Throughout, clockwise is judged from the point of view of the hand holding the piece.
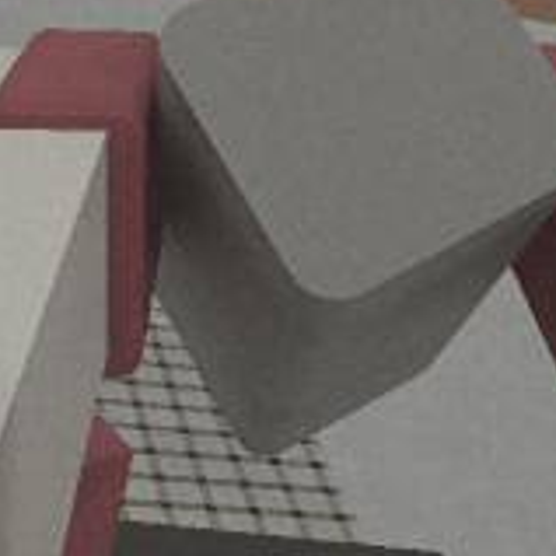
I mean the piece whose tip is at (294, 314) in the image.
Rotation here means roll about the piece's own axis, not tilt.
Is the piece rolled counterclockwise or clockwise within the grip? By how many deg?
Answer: Counterclockwise, 31 deg

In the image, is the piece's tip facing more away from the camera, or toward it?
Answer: Away

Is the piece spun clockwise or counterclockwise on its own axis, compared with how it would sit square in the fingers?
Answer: Counterclockwise
